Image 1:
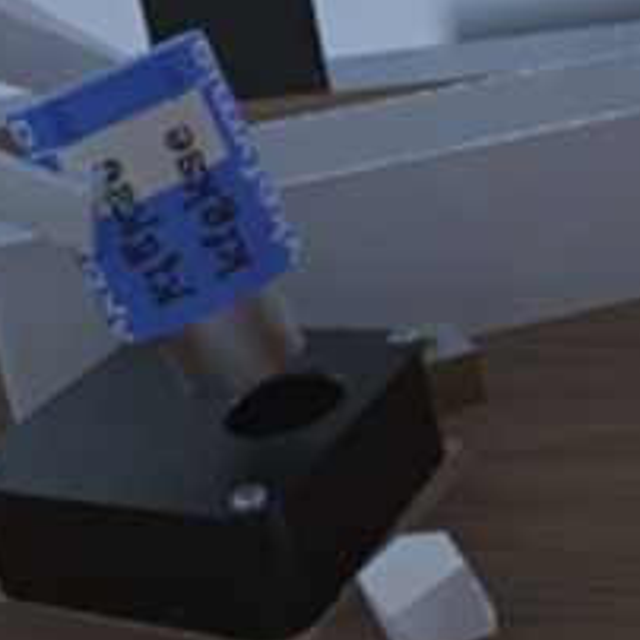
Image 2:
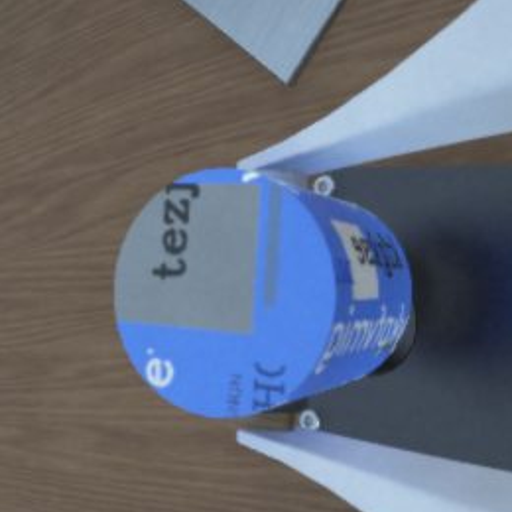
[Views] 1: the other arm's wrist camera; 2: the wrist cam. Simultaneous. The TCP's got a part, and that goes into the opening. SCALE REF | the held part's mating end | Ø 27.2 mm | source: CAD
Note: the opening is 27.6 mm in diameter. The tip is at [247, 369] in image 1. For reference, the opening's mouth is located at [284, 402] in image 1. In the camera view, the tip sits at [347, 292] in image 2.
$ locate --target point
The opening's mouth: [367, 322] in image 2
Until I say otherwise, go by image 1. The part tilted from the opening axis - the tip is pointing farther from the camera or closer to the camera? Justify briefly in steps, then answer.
If it were straight, the part would be seen about 65° from end-on
It's seen about 74° from end-on
Its rear end leans 74 - 65 = 9° farther from the camera, so its tip points closer to the camera
=> Closer

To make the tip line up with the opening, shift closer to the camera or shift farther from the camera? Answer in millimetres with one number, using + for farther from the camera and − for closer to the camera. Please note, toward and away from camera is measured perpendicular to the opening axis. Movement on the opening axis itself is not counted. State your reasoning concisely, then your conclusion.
Image 1: tip at [247, 369], opening at [284, 402]
Image 2: tip at [347, 292], opening at [367, 322]
Let g be the gap along the axis, d the offset away from image 1's camera, and s the offset to the right in image 1
s ≈ -5.7 mm
In image 1 it looks 9.1 mm out along the axis: 0.9 g + 0.44 d = 9.1
In image 2 it looks -7.7 mm across the axis (down is positive): 0.83 d + 0.56 s = -7.7
Solving: g = 12.8 mm, d = -5.4 mm
=> 5.4

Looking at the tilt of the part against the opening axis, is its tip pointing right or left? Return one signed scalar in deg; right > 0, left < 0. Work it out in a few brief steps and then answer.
Tip at [247, 369]
50 mm back along its center line: [146, 160]
If it were straight, that would be at [185, 152]
The difference has a component of 40.5 px left
At about 4.96 px/mm, that's 40.5 / 4.96 = 8.2 mm
Its rear end leans asin(8.2 / 50) = 9° that way, so its tip points right
=> 9

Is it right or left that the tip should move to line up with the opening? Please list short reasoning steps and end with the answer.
Tip at [247, 369], opening at [284, 402]
Gap along the axis ≈ 12.8 mm
Pushed straight in, it lands at [262, 420]
Its miss has a component of 26.4 px left
Scale that way ≈ 4.6 px/mm
Offset = 26.4 / 4.6 = 5.7 mm
=> Right
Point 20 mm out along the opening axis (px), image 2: [327, 323]
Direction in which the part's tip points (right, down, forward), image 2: [0.44, -0.01, 0.90]
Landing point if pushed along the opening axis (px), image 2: [372, 292]
